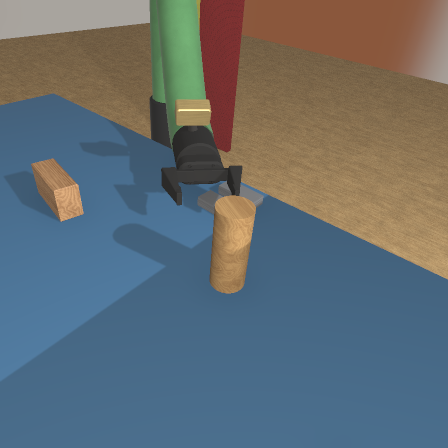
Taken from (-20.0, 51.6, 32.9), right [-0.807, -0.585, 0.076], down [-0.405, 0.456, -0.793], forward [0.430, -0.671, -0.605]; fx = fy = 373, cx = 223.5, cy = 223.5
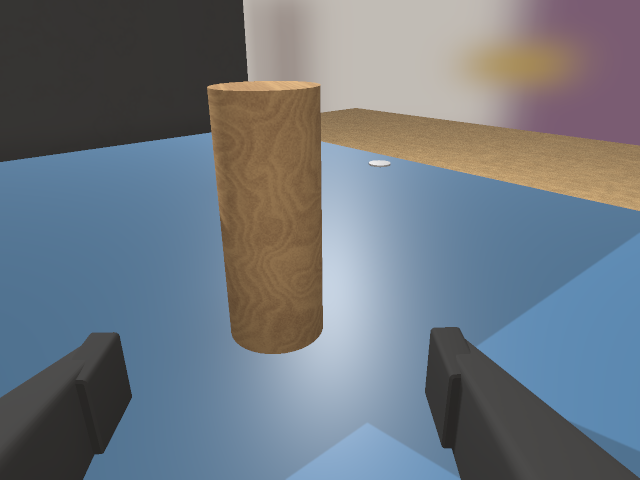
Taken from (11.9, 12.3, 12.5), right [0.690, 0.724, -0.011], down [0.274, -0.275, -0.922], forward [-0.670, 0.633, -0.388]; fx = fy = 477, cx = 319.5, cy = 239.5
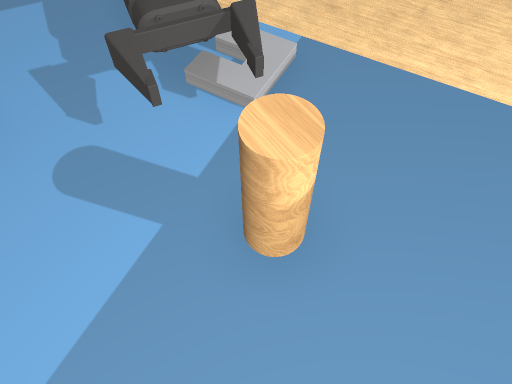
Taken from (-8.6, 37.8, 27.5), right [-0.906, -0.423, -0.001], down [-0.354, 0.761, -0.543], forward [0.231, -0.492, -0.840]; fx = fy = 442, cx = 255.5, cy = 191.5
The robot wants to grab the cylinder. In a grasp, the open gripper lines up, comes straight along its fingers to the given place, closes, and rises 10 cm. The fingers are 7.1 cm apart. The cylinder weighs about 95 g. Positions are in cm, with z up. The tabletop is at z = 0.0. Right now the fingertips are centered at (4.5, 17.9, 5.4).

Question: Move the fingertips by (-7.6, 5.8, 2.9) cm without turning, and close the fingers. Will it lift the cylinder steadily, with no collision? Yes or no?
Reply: Yes

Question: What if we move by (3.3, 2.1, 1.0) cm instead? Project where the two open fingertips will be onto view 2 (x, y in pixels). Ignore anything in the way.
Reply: (283, 350) and (620, 345)

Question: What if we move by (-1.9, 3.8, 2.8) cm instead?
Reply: (210, 200) and (454, 196)

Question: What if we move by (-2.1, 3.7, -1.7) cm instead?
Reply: (220, 329) and (436, 326)
